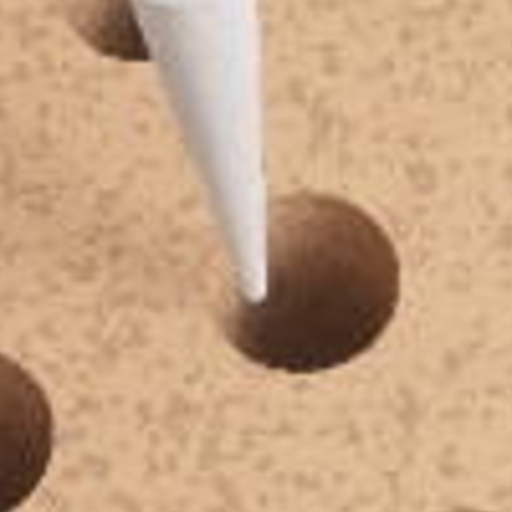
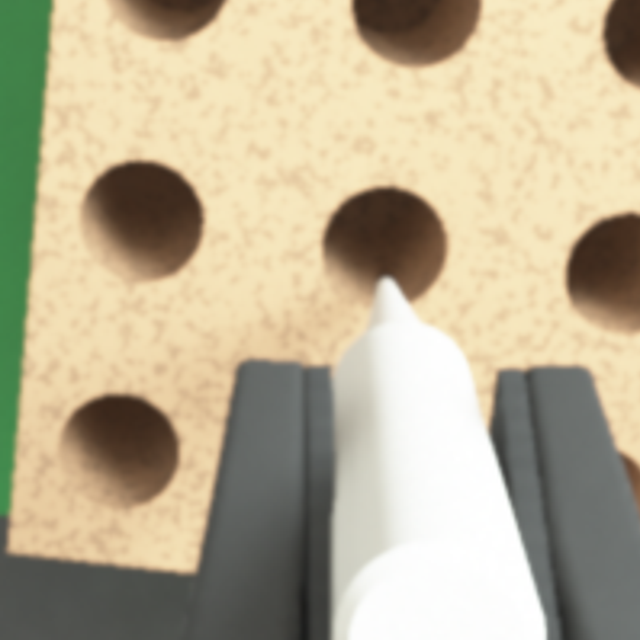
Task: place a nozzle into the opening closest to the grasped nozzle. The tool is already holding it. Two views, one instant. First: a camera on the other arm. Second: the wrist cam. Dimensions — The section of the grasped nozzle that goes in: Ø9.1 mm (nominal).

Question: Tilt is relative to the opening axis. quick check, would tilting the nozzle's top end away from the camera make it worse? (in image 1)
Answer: yes

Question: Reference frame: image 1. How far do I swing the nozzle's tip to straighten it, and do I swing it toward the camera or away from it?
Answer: 2.4°, away from the camera

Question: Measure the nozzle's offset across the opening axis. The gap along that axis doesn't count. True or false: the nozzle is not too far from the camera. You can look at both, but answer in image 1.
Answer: True
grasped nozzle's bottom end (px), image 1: [253, 289]
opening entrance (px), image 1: [302, 281]
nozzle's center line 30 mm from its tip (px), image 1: [210, 73]
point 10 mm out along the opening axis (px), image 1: [291, 222]
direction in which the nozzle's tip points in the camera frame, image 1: [0.01, 0.26, 0.96]
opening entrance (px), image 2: [384, 247]
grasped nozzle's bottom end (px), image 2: [385, 286]
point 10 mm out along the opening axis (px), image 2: [390, 265]
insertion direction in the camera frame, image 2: [0.04, -0.23, 0.97]
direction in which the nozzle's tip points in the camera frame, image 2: [0.07, -0.20, 0.98]
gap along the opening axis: 3.2 mm
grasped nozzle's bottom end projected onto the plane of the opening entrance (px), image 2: [384, 280]
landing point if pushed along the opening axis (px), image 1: [258, 307]

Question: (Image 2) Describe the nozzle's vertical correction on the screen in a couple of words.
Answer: Move it up

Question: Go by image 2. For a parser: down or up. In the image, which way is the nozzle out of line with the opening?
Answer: down
